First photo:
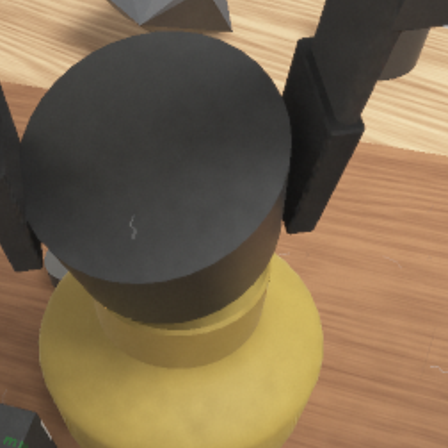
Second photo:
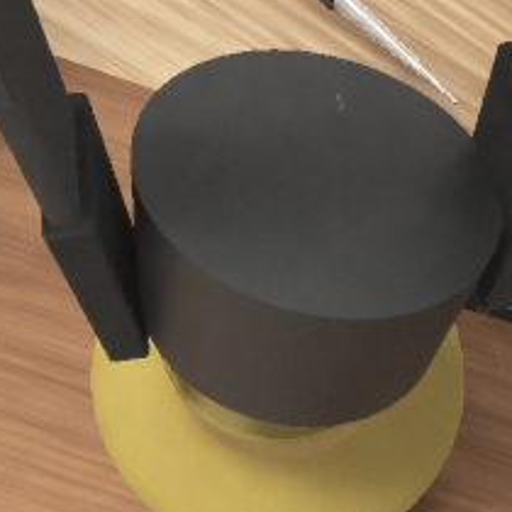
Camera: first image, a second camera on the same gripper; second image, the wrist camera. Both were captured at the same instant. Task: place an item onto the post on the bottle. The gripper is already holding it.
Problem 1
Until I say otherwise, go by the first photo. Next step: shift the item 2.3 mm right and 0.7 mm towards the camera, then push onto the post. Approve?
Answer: Not yet. Tilt the item's rear end 8° right and 18° away from the camera, pivoting on its leading end. Then make that move, and slide it straight on.
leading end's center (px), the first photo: (169, 218)
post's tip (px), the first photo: (178, 256)
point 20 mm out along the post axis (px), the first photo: (177, 200)
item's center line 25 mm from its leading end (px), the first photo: (150, 160)
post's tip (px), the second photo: (281, 321)
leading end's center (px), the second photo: (293, 297)
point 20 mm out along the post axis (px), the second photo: (281, 278)
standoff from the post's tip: 13.6 mm
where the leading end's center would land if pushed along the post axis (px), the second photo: (292, 324)
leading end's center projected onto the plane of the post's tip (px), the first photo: (170, 255)
